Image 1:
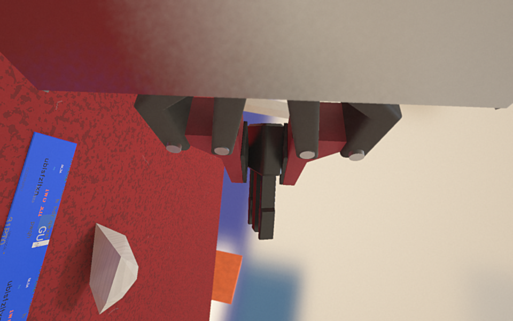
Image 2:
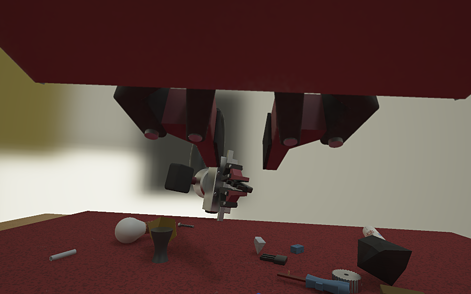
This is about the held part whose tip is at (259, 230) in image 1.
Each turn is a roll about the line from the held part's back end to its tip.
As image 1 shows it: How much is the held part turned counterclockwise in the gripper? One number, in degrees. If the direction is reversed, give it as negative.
17
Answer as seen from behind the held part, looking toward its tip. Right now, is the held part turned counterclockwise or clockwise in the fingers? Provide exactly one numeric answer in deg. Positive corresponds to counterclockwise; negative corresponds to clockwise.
17
